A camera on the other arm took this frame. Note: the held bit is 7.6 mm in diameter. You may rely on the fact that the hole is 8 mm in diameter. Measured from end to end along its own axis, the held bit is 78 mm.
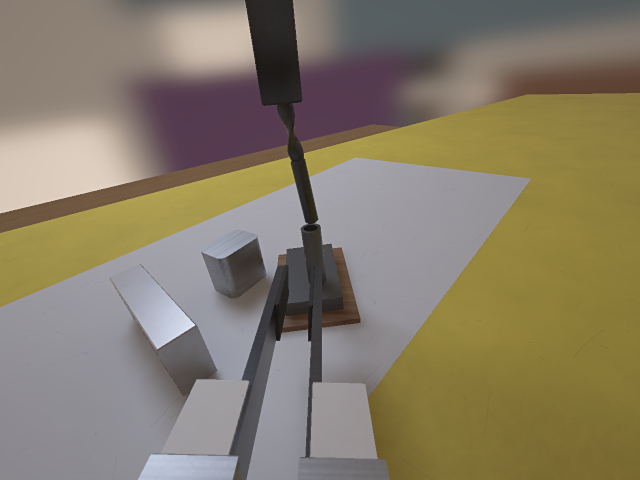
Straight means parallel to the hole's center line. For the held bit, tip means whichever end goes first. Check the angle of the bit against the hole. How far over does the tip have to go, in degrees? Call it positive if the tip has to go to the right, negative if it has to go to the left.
-5°

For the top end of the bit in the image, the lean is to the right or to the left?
left

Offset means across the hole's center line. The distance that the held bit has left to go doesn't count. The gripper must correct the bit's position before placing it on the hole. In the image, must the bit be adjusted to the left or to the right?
To the left
